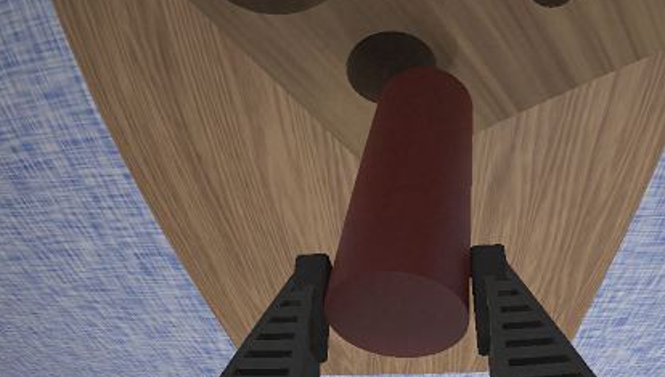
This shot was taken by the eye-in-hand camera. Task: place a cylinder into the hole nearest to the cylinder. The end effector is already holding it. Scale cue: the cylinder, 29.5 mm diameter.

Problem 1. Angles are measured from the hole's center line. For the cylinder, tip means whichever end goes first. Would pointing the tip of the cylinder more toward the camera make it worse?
No

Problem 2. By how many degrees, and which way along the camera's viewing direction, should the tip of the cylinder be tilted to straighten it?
7° toward the camera

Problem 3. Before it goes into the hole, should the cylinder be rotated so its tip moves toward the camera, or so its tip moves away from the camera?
It should be rotated so its tip moves toward the camera.

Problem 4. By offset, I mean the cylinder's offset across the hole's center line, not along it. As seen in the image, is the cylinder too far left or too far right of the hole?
Too far right

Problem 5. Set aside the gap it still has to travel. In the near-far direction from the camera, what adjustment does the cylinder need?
Move it nearer the camera.

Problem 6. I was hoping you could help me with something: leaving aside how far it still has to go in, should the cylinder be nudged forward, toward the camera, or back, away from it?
forward

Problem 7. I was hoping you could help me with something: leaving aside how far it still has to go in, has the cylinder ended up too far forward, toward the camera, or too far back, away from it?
back

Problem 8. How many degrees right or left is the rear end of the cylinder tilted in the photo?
6° left.

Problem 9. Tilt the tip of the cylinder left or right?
Left
